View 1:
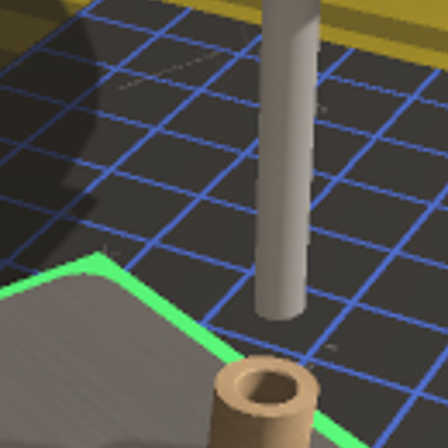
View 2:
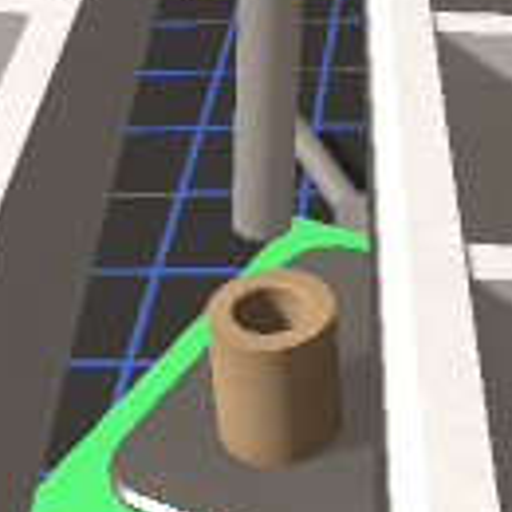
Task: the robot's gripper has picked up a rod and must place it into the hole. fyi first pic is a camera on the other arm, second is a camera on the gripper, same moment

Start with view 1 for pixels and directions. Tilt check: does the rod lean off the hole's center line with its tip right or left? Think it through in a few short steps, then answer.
Tip at (279, 309)
30 mm back along its center line: (288, 69)
If it were straight, that would be at (314, 73)
The difference has a component of 26.2 px left
At about 8.41 px/mm, that's 26.2 / 8.41 = 3.1 mm
Its top leans asin(3.1 / 30) = 6° that way, so its tip points right
So: Right
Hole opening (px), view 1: (266, 385)
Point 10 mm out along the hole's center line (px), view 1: (276, 320)
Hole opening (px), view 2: (270, 307)
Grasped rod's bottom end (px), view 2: (262, 225)
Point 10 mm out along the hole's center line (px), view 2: (263, 233)
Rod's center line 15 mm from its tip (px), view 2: (266, 107)
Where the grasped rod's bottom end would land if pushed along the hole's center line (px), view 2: (270, 310)
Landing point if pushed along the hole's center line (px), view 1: (267, 384)
